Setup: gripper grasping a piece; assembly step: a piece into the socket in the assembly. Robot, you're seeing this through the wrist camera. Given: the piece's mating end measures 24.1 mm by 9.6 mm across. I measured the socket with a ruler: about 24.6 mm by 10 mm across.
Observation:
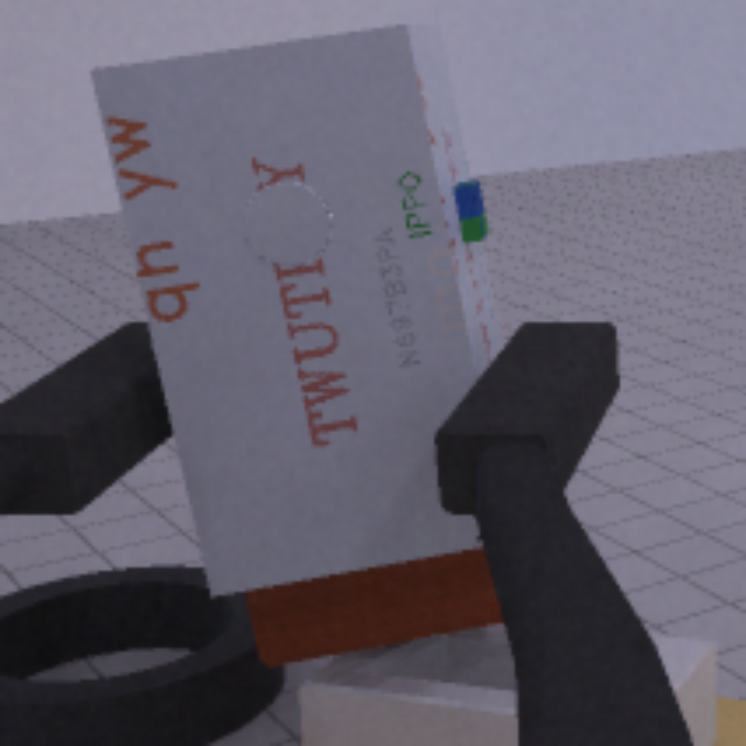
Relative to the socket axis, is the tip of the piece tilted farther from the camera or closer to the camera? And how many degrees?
closer, 6 deg

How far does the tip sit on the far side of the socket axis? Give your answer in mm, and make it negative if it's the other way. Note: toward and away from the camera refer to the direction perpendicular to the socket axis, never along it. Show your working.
Tip at (401, 626), socket at (514, 660)
Gap along the axis ≈ 1.8 mm
Pushed straight in, it lands at (402, 644)
Its miss has a component of 26.8 px farther from the camera
Scale that way ≈ 4.4 px/mm
Offset = 26.8 / 4.4 = 6.1 mm
Answer: 6.1

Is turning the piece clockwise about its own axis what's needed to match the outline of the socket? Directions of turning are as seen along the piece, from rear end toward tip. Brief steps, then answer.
Across its tip, its midline runs from (282, 649) to (518, 604)
Matched to the socket, that would run from (300, 632) to (506, 620)
So it's rolled about 22° counterclockwise
Answer: yes

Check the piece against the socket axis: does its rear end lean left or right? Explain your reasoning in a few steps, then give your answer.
Tip at (401, 626)
50 mm back along its center line: (293, 113)
If it were straight, that would be at (373, 110)
The difference has a component of 83.0 px left
At about 11.63 px/mm, that's 83.0 / 11.63 = 7.1 mm
Its rear end leans asin(7.1 / 50) = 8° that way, so its tip points right
Answer: left
